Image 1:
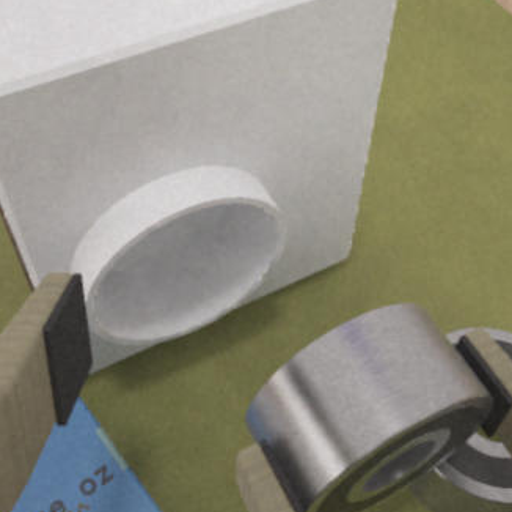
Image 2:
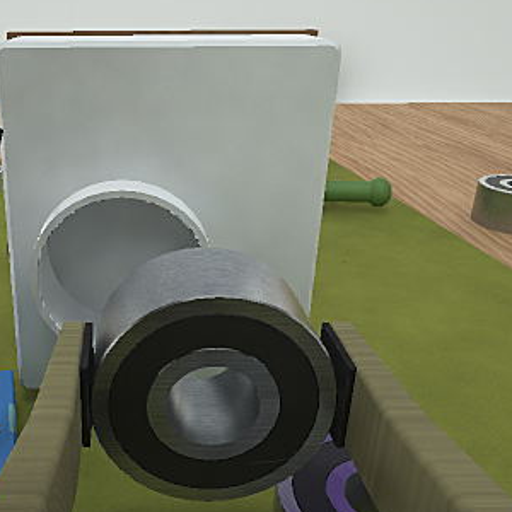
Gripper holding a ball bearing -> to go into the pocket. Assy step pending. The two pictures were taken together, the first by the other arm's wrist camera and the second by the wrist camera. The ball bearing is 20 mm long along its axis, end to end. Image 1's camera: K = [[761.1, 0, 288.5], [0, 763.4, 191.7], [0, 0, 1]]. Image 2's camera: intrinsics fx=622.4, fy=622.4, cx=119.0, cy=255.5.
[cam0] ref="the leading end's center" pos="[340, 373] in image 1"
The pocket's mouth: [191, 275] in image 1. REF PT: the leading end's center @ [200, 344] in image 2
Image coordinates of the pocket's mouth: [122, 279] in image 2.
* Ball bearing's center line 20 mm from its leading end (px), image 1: [398, 465]
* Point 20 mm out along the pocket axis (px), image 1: [233, 351]
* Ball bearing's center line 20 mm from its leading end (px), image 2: [212, 406]
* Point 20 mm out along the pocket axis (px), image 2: [121, 317]
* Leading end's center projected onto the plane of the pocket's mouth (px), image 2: [185, 273]
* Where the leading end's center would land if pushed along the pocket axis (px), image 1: [257, 243]
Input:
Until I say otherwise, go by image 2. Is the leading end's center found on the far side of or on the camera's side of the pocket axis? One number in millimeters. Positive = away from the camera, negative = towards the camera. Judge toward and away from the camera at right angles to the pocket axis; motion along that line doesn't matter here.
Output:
-0.3
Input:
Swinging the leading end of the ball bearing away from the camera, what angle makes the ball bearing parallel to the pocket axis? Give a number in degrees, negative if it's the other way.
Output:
0.0
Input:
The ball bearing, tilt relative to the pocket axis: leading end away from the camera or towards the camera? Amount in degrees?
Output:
0.0°
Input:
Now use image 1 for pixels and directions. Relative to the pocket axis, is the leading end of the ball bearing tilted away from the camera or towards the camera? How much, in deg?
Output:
0.0°
